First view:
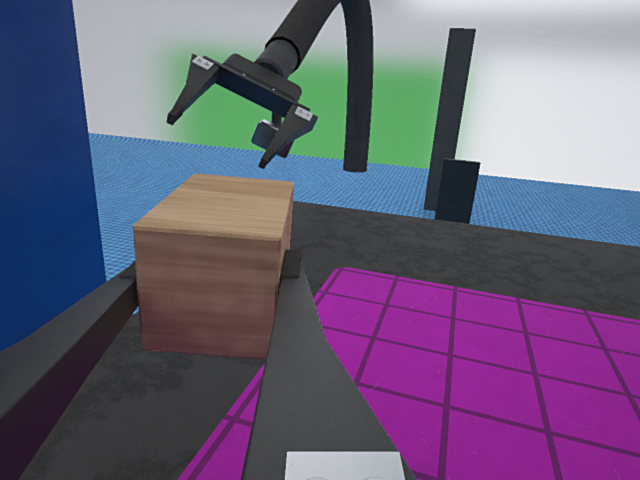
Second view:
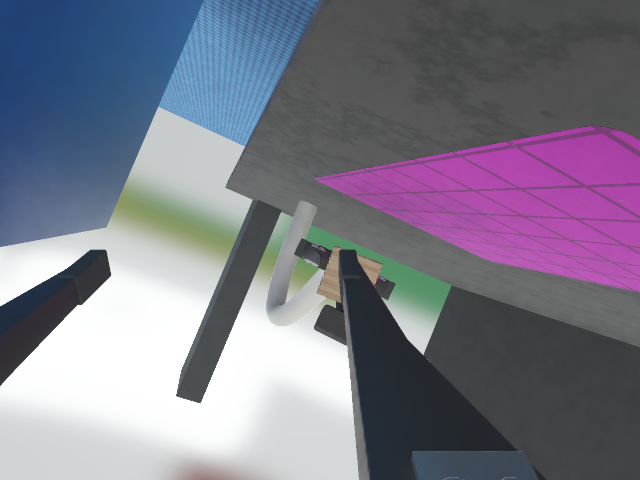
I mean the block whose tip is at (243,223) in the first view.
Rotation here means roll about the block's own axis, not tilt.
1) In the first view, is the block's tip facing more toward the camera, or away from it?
Away

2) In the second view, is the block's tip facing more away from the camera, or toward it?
Toward

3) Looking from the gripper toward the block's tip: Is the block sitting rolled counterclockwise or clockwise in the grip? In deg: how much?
5 degrees clockwise
